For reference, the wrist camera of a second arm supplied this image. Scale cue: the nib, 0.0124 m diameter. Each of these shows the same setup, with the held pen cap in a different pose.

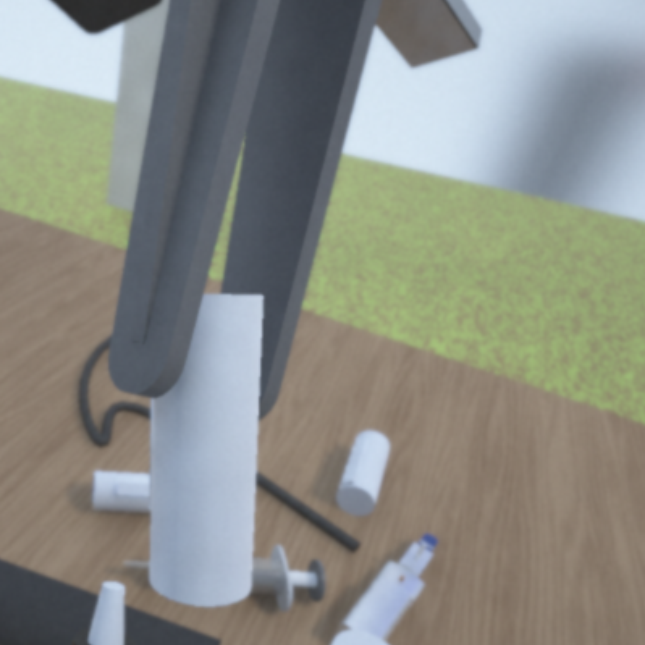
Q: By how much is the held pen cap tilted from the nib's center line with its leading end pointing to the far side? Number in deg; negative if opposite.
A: 7

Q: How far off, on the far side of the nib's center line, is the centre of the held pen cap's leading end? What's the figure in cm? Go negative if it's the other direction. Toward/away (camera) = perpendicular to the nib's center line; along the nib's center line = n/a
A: 0.5

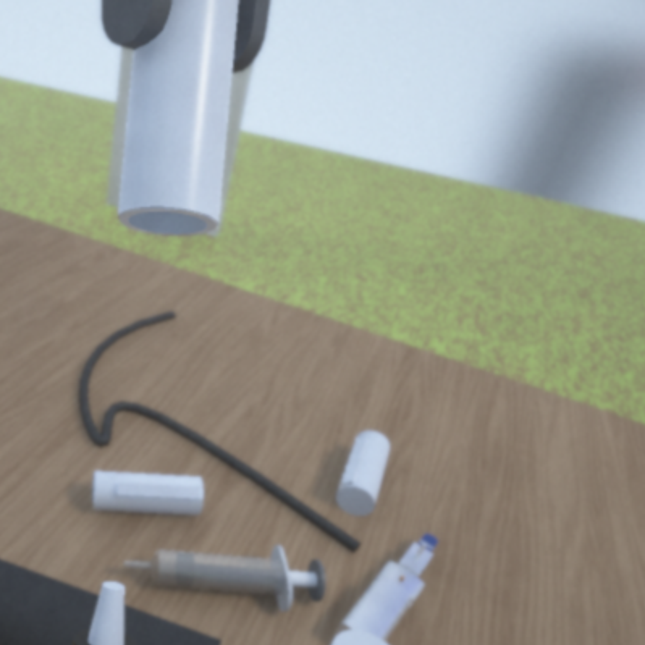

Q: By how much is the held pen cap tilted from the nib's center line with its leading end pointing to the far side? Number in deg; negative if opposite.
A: -1

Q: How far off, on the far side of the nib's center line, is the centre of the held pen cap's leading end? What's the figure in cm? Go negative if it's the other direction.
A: 0.2

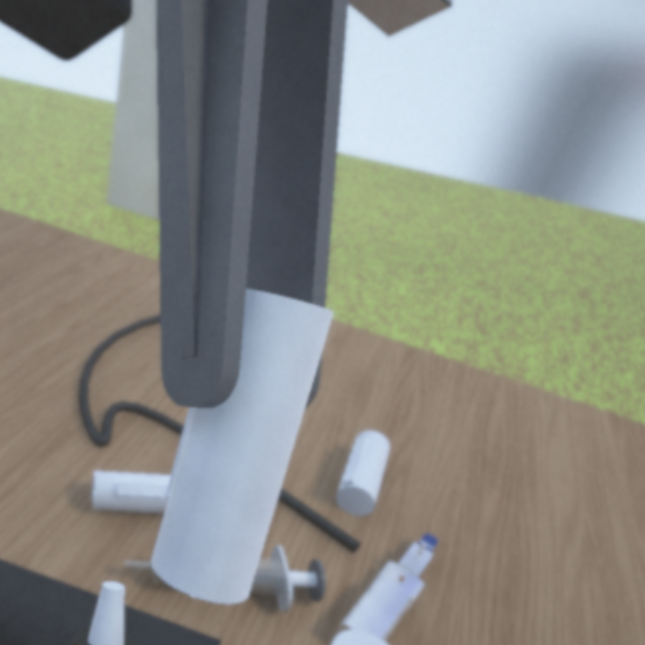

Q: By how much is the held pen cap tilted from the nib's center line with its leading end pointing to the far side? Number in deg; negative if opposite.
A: 6

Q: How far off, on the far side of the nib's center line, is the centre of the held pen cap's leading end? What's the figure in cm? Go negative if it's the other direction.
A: 0.5

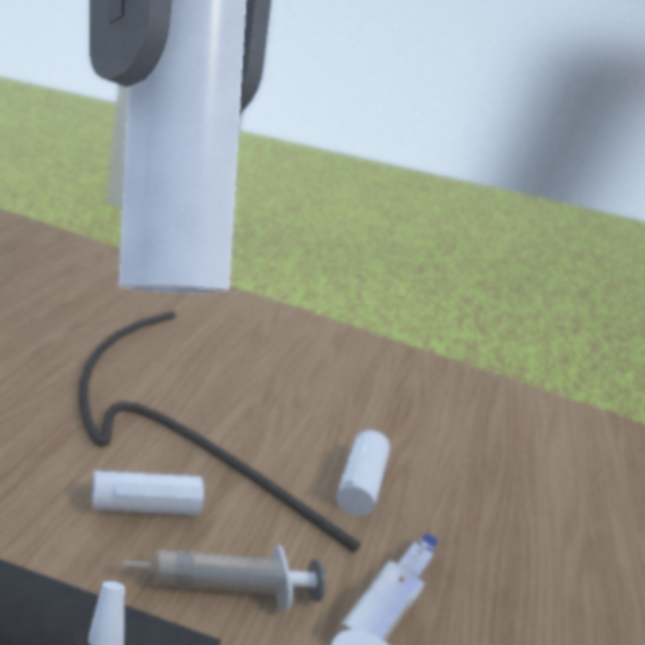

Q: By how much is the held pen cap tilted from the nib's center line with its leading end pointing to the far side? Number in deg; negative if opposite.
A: 5

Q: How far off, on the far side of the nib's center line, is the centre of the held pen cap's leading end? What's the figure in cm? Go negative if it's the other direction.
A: -0.6

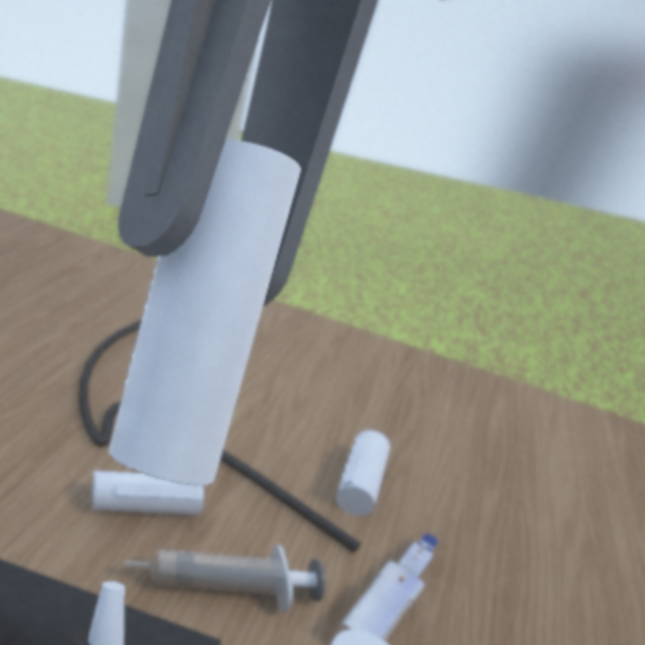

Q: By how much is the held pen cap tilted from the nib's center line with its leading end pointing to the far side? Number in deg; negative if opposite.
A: 5

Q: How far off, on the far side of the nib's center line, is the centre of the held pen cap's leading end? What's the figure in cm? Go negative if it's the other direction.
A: -0.4

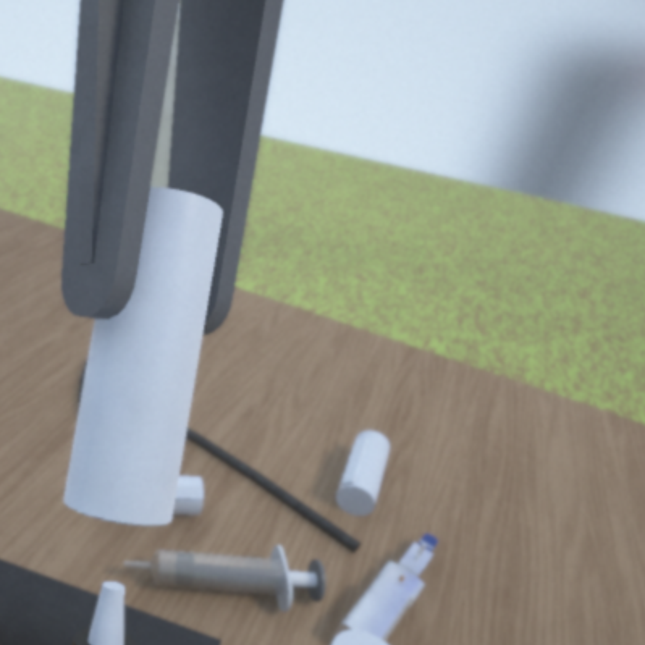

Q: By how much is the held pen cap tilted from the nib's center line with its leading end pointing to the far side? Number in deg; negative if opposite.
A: -2

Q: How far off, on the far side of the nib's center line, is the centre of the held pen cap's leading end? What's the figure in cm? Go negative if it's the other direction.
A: -0.6
